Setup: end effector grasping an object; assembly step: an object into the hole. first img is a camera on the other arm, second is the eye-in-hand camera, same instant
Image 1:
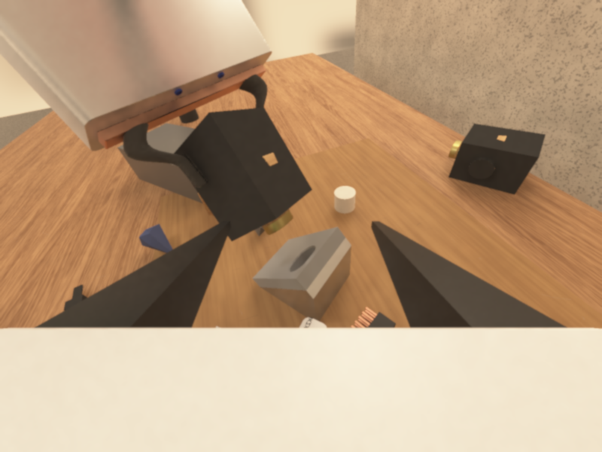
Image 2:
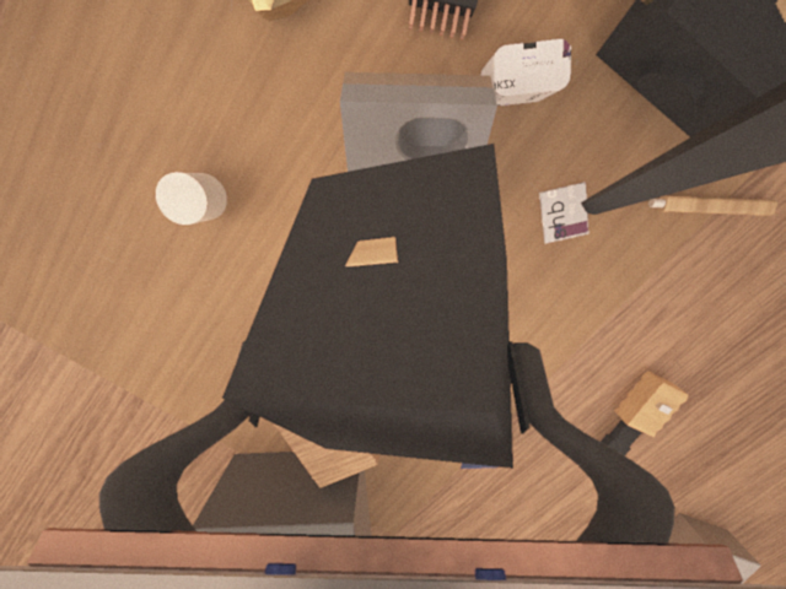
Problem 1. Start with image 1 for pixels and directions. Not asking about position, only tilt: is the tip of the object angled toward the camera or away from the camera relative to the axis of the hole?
Toward
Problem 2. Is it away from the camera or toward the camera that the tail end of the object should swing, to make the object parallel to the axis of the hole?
Toward
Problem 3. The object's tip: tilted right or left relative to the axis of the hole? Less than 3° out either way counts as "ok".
Left
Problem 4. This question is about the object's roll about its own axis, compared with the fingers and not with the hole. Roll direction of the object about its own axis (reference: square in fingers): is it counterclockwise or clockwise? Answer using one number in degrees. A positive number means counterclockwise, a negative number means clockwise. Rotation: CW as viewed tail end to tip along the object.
+19
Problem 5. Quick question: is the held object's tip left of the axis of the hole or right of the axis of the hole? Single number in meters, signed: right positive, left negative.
+0.004
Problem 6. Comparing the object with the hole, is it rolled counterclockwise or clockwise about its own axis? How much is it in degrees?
Counterclockwise, 19°
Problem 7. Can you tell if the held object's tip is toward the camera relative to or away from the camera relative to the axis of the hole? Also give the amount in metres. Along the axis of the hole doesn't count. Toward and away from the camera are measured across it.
Away, 0.005 m
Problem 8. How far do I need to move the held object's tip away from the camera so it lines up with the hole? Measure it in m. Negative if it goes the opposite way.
-0.005
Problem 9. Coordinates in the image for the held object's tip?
[281, 226]
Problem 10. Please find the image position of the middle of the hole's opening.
[301, 258]
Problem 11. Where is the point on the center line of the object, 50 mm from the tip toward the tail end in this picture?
[246, 171]
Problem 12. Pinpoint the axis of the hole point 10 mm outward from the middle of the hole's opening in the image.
[294, 249]
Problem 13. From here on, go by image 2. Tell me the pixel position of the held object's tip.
[419, 199]
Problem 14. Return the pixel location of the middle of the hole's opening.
[432, 142]
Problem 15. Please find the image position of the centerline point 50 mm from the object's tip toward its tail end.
[401, 316]
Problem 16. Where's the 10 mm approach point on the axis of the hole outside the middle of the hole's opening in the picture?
[433, 158]
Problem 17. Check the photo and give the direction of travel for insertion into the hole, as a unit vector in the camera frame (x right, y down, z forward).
[0.02, -0.85, 0.53]
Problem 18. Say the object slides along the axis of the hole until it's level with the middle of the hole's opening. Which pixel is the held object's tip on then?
[418, 148]
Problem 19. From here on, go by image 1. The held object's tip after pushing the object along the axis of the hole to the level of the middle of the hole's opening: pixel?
[303, 253]
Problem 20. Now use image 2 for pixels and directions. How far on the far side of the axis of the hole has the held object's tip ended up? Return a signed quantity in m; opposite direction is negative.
+0.002
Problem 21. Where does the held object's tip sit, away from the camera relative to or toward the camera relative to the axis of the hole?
Away
